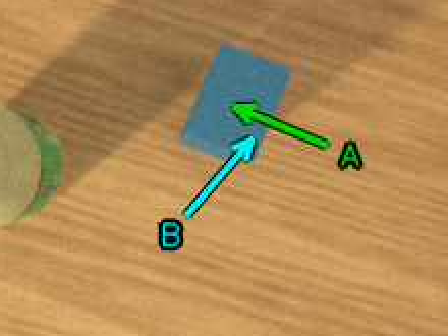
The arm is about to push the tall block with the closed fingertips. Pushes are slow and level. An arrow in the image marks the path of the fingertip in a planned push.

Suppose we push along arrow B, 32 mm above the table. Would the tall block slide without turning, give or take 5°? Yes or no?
No
